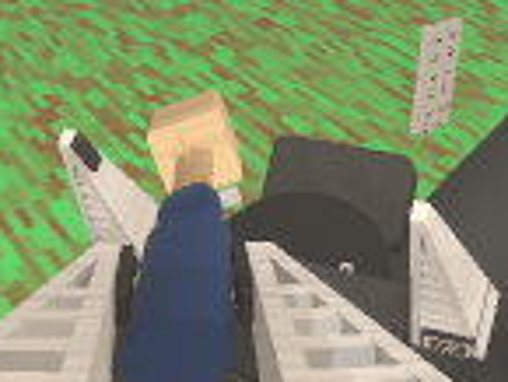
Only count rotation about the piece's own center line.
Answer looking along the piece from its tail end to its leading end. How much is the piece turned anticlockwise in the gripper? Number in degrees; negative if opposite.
+20
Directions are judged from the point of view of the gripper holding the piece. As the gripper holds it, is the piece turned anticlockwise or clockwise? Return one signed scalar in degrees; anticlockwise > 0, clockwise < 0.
+20
